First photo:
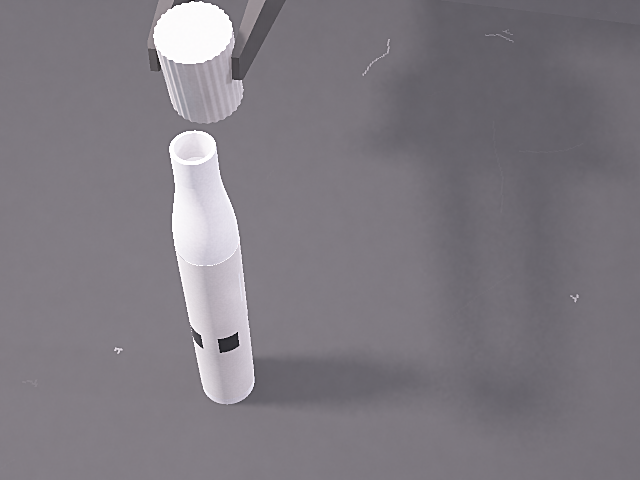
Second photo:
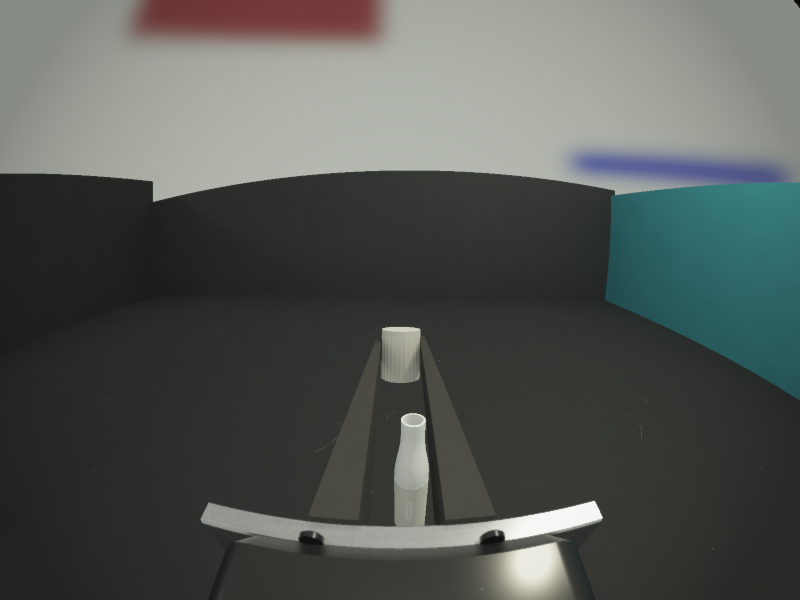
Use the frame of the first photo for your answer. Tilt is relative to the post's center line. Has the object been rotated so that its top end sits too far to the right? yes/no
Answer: no

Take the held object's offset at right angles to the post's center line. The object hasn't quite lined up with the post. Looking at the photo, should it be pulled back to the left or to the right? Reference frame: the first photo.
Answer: It should be pulled back to the left.

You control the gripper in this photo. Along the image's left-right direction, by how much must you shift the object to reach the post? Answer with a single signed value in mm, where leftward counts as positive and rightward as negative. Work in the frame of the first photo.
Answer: +5.3 mm

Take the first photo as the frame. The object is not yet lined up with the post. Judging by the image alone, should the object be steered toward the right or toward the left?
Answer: Toward the left

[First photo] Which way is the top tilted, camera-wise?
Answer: Toward the camera.

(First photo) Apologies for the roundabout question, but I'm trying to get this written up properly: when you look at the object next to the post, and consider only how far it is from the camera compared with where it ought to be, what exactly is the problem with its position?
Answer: It's too close to the camera
